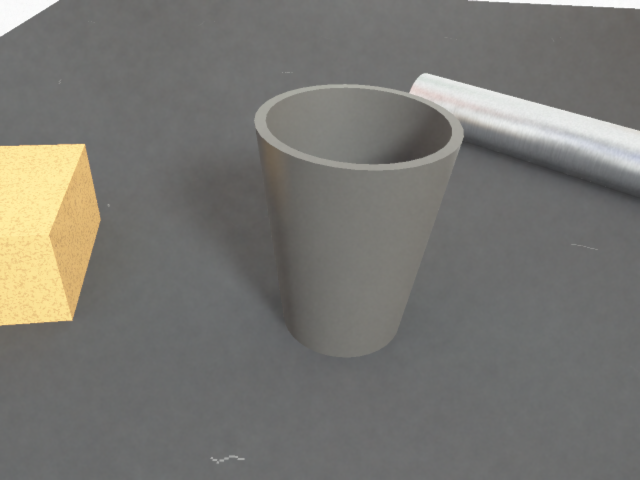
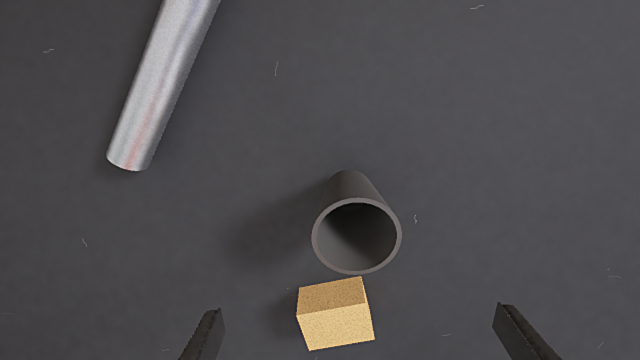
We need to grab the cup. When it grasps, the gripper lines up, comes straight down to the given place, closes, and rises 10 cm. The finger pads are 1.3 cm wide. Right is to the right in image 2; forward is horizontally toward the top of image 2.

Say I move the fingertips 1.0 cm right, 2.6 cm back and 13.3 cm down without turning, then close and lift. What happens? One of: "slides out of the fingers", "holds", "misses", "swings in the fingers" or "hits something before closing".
holds

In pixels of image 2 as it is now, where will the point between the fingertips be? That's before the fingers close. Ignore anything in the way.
(351, 215)

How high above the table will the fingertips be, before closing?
4.5 cm

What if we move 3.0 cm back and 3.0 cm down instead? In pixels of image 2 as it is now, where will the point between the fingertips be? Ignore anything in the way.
(349, 314)

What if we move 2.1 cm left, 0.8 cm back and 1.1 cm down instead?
(306, 309)

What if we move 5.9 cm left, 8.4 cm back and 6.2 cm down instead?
(257, 337)

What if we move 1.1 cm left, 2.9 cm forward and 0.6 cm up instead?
(331, 266)

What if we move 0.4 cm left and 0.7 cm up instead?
(348, 331)
